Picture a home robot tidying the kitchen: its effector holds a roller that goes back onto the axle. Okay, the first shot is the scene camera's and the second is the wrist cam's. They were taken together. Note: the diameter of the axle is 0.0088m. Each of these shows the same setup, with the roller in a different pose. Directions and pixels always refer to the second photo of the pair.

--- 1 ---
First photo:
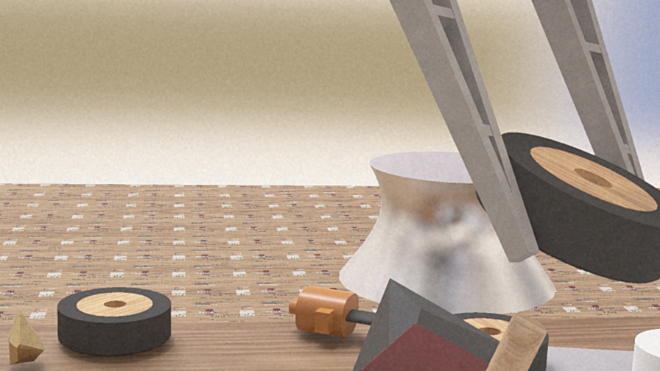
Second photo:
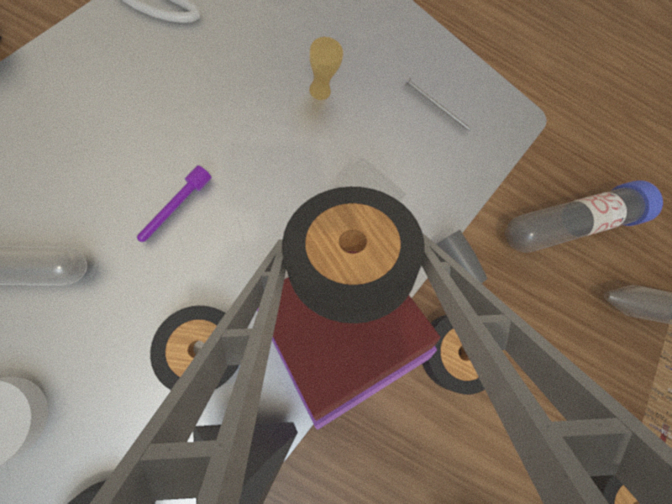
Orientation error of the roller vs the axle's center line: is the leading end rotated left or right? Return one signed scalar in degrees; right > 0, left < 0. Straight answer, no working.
0
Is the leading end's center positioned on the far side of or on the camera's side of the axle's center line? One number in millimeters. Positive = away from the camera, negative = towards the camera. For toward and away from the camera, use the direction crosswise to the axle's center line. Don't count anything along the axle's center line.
-2
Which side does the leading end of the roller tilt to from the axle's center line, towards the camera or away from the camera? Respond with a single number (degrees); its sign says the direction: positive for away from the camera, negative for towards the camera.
0
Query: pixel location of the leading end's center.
(352, 262)
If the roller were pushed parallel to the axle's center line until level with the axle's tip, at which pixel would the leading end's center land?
(351, 289)

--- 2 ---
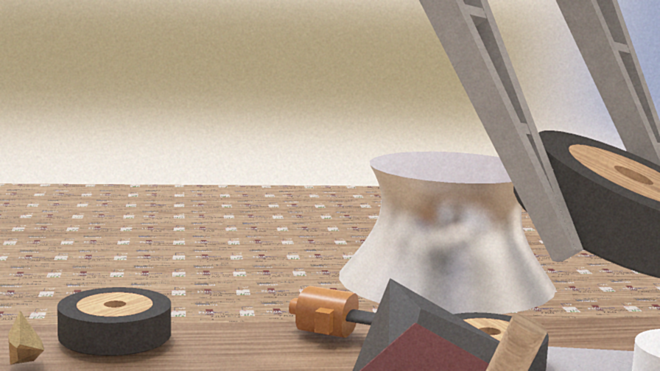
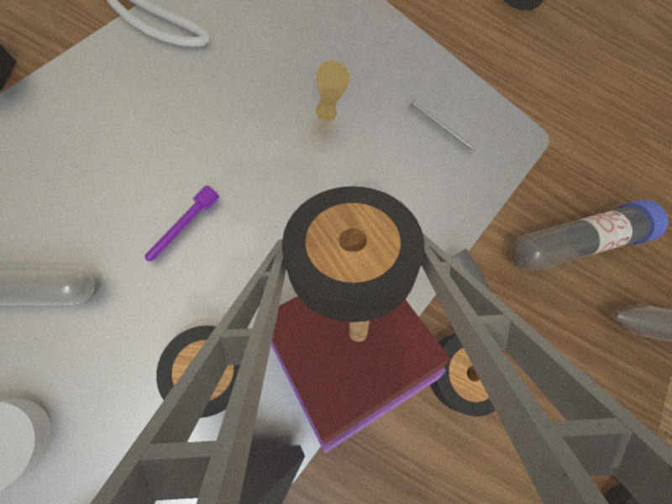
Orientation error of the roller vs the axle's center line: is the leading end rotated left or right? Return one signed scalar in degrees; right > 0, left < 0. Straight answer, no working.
0
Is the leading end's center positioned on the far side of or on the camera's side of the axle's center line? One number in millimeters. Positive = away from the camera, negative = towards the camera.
5
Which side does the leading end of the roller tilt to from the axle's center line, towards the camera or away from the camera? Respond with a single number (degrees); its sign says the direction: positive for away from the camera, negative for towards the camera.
1
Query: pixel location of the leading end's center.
(352, 261)
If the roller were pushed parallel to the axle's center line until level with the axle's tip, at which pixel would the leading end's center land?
(351, 296)

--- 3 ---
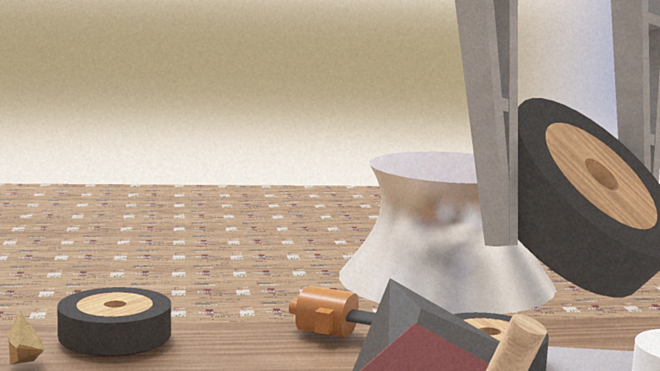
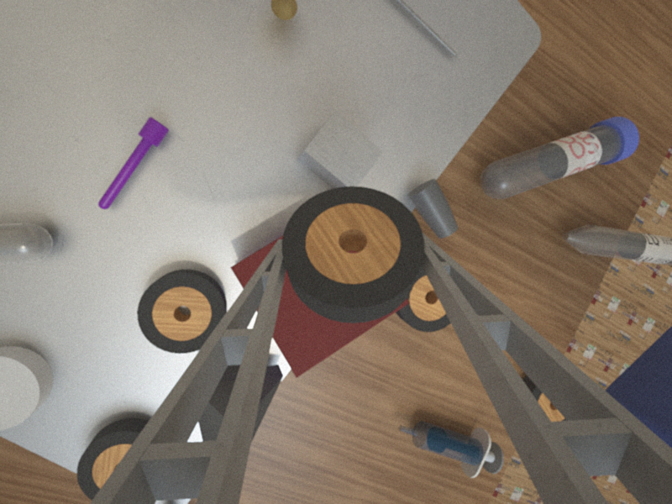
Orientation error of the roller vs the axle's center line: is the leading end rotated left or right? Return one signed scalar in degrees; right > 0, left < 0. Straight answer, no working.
3
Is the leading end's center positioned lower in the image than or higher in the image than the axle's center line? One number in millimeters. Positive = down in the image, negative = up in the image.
-1
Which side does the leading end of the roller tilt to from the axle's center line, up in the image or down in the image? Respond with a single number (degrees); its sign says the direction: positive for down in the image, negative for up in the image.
20
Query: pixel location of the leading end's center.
(352, 262)
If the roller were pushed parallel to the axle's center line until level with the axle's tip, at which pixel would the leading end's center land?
(347, 272)

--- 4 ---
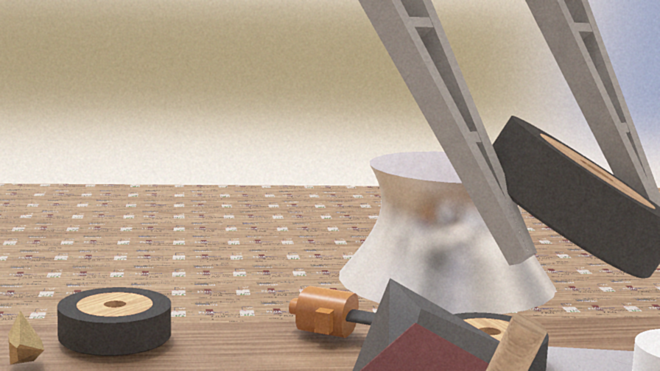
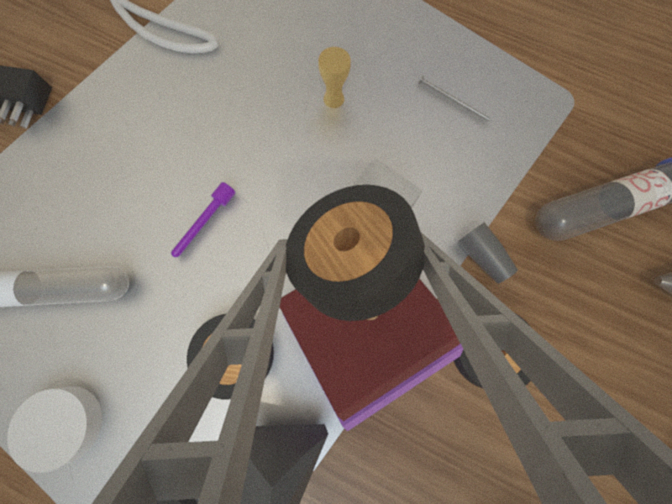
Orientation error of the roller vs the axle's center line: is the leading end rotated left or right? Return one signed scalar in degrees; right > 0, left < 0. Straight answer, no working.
12
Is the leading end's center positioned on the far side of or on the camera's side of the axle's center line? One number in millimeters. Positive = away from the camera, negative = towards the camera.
-4
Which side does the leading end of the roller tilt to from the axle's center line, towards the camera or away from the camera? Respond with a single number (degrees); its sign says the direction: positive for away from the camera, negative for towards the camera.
-4
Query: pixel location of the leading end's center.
(360, 260)
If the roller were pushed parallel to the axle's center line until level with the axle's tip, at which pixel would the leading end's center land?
(367, 291)

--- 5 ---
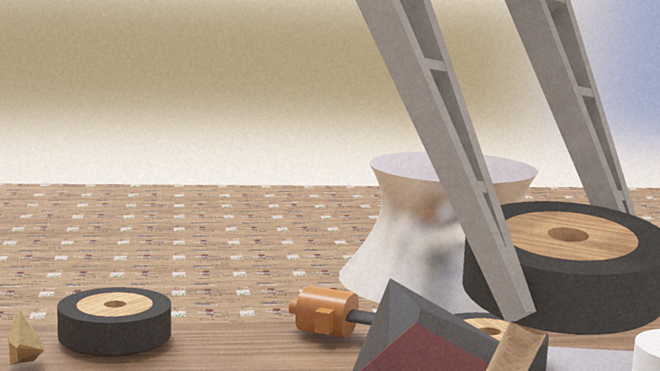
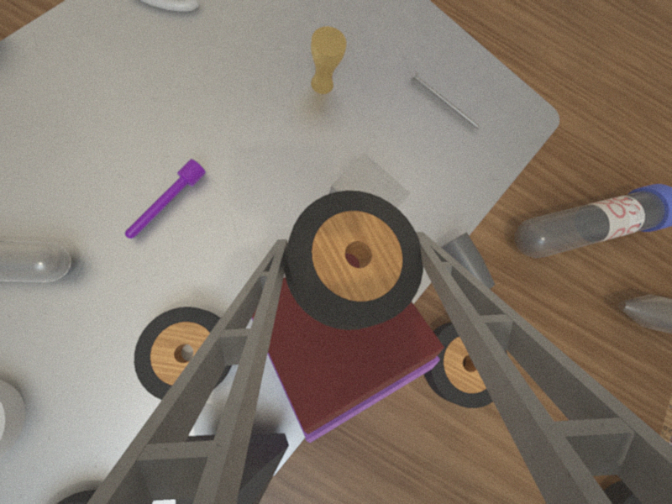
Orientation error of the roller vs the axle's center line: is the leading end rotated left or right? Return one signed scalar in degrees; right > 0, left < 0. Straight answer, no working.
-15
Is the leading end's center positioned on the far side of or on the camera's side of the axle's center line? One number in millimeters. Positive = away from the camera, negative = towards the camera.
4
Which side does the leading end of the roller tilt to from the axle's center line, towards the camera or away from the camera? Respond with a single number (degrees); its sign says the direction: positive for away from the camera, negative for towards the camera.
13
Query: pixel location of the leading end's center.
(347, 265)
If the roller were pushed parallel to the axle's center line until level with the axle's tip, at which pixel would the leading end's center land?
(347, 279)
